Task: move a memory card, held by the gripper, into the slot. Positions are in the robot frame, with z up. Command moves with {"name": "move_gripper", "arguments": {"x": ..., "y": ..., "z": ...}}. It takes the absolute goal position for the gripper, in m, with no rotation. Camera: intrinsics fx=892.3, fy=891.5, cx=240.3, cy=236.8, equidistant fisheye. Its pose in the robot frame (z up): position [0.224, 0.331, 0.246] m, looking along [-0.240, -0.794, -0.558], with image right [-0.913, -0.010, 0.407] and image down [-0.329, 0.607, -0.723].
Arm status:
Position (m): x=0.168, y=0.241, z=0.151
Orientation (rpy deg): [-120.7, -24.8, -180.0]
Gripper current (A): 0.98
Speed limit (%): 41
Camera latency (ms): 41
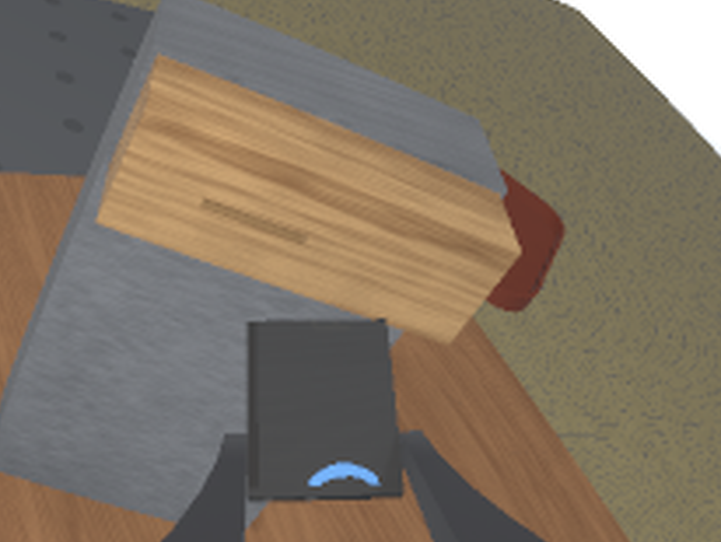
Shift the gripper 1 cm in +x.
{"name": "move_gripper", "arguments": {"x": 0.178, "y": 0.241, "z": 0.151}}
